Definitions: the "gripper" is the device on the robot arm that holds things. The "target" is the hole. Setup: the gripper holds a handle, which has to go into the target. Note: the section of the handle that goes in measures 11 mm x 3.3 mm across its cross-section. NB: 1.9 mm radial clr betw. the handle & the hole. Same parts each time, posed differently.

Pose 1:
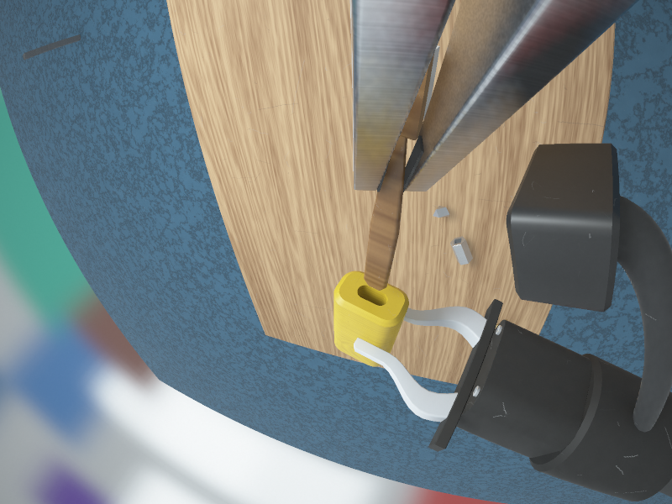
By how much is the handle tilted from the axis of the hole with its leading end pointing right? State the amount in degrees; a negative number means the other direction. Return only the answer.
0
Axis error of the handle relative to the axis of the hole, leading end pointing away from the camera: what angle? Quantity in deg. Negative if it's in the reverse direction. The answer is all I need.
0
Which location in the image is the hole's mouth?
[372, 295]
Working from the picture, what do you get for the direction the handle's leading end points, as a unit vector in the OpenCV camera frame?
[0.00, 0.61, 0.79]

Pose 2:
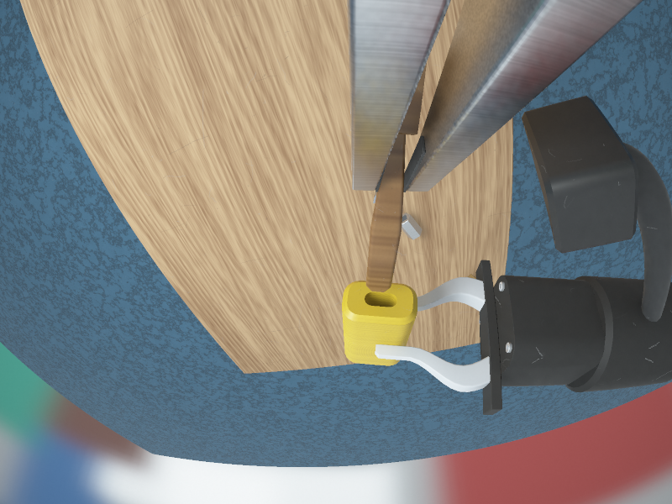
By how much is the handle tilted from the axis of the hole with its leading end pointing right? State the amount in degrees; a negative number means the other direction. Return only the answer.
-1
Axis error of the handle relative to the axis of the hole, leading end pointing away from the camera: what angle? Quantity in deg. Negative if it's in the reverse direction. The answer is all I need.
-2
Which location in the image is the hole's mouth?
[380, 299]
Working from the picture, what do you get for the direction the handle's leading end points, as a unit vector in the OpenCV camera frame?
[0.02, 0.64, 0.77]

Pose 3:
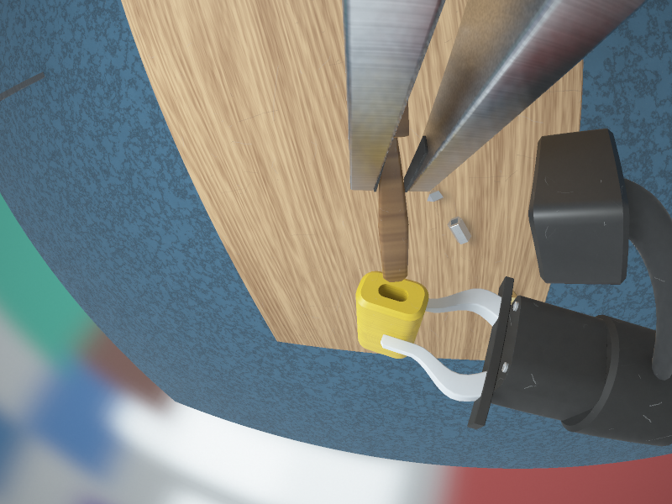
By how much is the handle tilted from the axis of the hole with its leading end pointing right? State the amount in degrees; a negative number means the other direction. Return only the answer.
5
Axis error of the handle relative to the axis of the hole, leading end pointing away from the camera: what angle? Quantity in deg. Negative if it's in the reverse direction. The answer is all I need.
2
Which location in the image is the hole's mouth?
[393, 292]
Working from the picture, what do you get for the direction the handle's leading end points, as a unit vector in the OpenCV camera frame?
[0.16, 0.56, 0.81]

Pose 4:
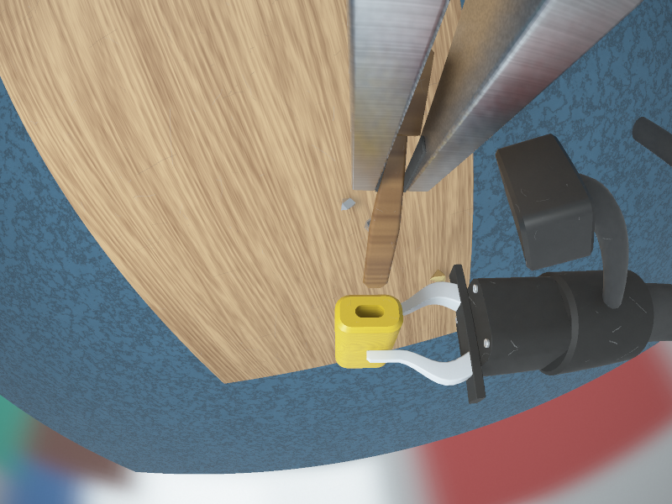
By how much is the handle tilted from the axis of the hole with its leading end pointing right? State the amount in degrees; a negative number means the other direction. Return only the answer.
0
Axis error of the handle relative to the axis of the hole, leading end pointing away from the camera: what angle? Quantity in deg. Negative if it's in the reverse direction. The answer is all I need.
0
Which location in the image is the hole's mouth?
[369, 311]
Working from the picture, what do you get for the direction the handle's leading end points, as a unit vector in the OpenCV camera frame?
[0.00, 0.61, 0.79]

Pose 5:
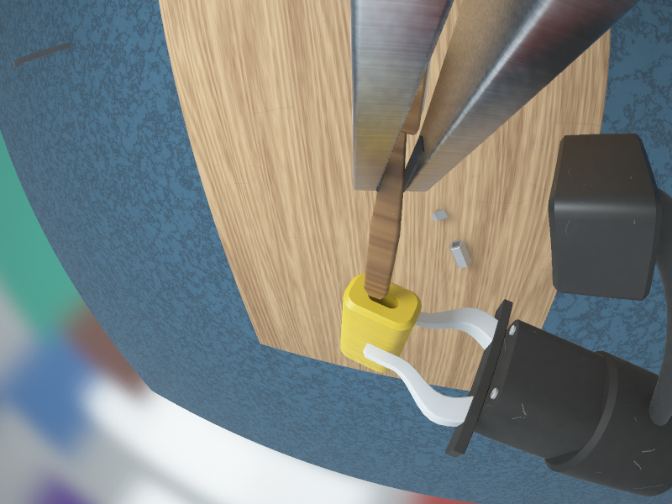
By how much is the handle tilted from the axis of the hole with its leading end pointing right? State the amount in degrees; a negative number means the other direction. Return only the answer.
2
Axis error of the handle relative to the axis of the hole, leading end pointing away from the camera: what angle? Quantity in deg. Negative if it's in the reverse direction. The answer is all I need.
-3
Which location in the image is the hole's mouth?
[383, 298]
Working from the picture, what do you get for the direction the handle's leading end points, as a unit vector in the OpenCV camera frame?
[0.00, 0.68, 0.74]

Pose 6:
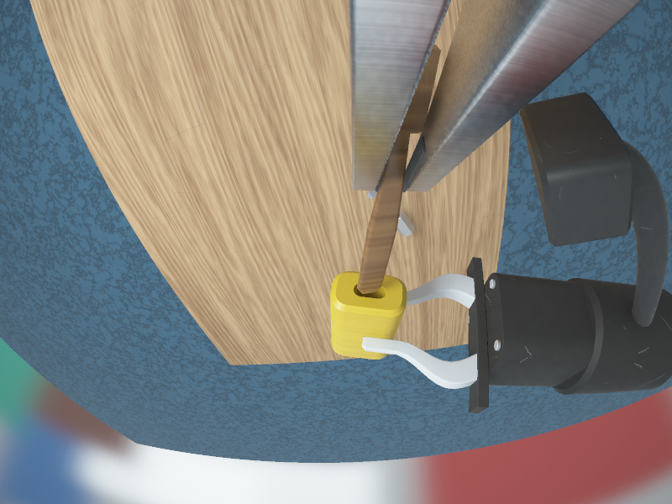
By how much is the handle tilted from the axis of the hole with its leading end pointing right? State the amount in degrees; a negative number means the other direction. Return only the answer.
-2
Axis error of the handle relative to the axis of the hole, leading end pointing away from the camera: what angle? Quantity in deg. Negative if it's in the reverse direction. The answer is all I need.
-3
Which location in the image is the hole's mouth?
[370, 290]
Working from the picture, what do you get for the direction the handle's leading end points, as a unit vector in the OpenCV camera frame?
[-0.05, 0.64, 0.76]

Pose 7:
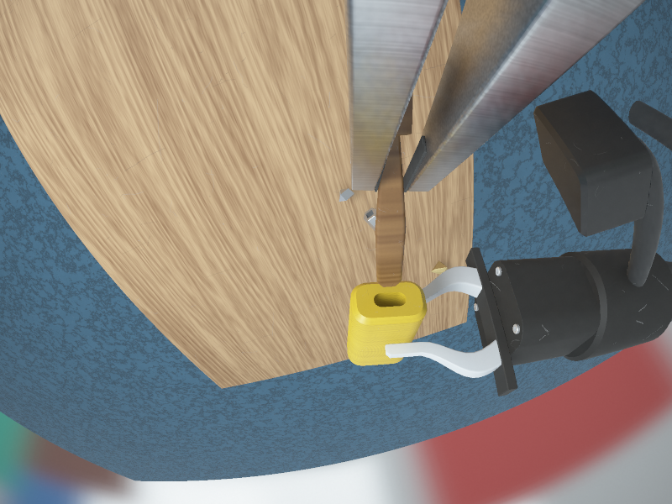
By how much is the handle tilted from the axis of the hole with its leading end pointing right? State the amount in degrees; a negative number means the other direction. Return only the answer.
6
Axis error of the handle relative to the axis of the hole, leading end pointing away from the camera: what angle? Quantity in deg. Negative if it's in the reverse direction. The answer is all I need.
2
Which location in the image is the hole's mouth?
[390, 299]
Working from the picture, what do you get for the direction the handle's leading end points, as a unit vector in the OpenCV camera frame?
[0.11, 0.60, 0.79]

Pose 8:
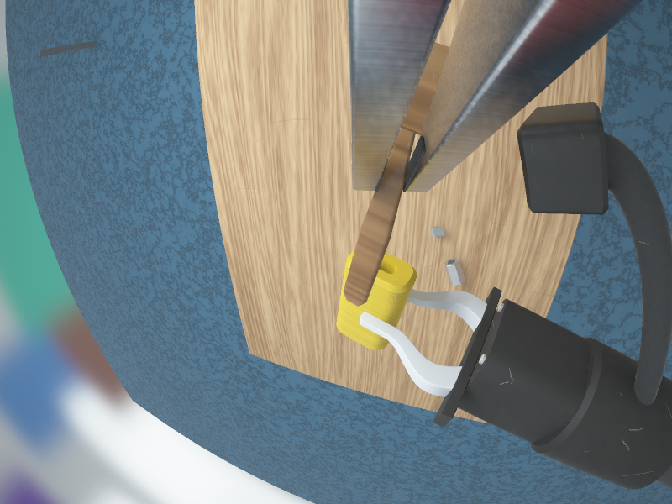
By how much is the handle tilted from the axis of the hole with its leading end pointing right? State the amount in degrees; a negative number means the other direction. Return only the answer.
-4
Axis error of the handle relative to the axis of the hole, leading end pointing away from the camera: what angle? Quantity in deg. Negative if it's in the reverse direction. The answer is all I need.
-3
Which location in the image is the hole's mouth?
[383, 264]
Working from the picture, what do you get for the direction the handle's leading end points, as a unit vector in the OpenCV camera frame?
[-0.17, 0.71, 0.68]
